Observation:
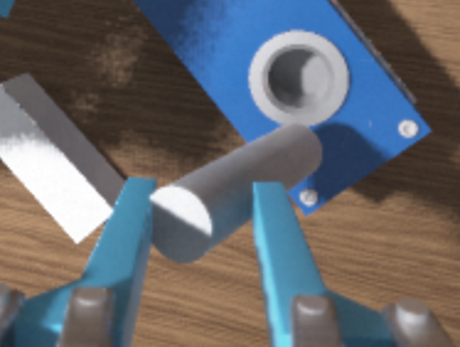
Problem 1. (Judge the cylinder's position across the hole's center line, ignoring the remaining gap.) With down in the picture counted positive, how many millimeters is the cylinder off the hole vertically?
18.4 mm

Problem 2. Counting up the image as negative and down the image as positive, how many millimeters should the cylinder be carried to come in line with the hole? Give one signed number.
-18.4 mm

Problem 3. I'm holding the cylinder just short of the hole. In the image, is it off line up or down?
down

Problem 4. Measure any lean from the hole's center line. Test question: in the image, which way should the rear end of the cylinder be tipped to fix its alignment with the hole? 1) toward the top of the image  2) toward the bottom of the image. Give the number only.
2

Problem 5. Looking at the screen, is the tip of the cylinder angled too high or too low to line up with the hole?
Too low

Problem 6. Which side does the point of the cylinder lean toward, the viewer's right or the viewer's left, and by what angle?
The viewer's right, 18.9°

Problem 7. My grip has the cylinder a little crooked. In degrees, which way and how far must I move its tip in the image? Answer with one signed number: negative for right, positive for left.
18.9°
